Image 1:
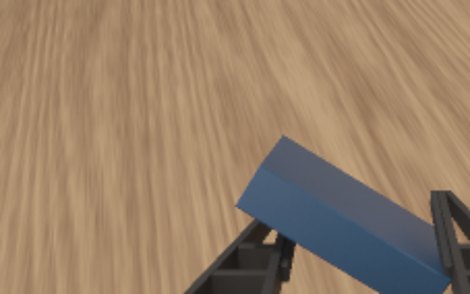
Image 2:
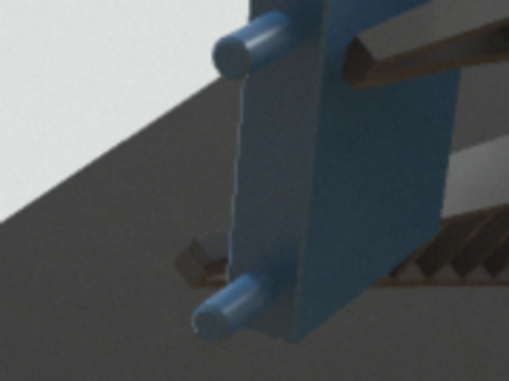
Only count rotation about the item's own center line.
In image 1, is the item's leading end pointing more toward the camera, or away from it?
away
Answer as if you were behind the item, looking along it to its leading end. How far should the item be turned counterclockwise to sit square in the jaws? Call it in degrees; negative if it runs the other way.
32
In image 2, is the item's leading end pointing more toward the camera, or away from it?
toward
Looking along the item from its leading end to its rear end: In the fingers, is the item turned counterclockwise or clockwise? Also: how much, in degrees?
counterclockwise, 32°
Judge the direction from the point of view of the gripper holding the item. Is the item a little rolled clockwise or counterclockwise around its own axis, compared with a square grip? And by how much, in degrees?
clockwise, 32°
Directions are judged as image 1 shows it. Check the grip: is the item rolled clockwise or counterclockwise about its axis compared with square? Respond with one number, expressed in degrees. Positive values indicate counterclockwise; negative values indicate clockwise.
-32
